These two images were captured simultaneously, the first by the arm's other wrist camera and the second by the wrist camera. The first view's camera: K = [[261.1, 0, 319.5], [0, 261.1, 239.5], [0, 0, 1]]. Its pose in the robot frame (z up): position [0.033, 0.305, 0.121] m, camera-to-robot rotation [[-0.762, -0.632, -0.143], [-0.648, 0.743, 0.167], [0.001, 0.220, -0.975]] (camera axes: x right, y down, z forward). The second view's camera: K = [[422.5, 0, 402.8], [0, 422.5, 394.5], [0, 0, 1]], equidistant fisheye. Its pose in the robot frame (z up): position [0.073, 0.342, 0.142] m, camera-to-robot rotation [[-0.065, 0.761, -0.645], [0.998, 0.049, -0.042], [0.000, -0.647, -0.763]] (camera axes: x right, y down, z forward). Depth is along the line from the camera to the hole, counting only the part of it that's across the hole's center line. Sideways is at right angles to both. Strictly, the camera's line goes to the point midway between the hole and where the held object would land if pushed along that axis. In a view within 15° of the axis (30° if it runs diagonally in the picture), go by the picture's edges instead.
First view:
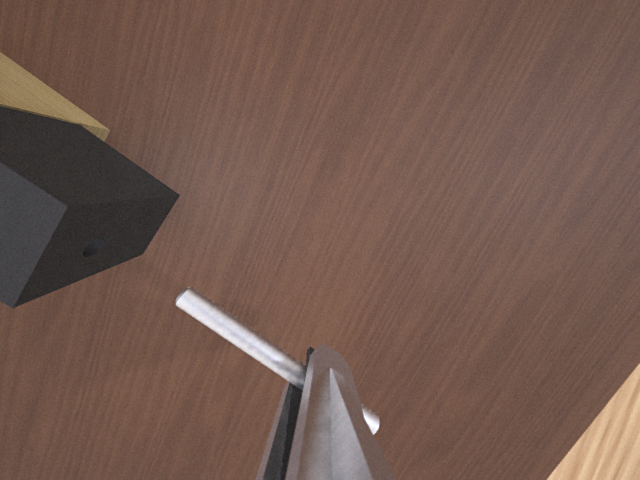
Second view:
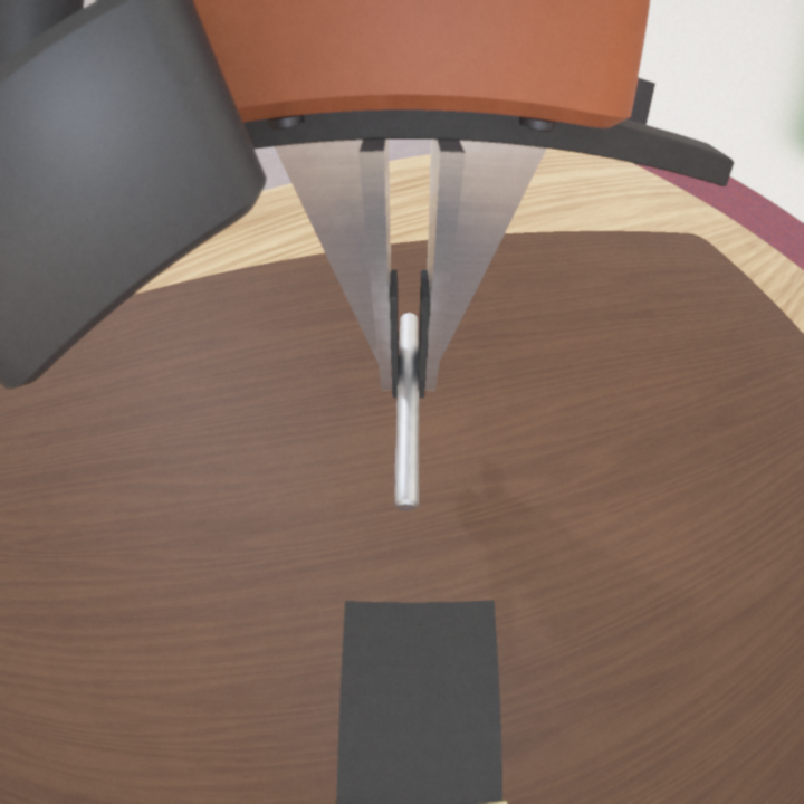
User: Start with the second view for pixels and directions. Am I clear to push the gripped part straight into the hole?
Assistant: Not yet. Shift the gripped part 2.9 mm right and 1.9 mm away from the camera. Then push it straight in.
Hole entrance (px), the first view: (94,247)
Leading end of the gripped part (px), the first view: (181,294)
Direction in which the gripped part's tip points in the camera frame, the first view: [-0.79, -0.60, -0.11]
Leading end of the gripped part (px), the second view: (406,507)
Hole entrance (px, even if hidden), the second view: (423,615)
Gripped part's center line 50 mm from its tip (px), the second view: (409,323)
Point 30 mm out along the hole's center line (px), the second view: (421,465)
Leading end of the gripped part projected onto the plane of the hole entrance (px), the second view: (405,613)
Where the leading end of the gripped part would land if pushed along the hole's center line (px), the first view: (93,237)
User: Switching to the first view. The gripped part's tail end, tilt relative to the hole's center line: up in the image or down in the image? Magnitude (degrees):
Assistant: Down, 1°
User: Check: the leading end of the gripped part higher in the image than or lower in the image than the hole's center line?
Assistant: Higher
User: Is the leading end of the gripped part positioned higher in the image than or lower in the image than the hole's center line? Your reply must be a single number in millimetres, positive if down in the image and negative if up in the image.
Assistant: -1.4
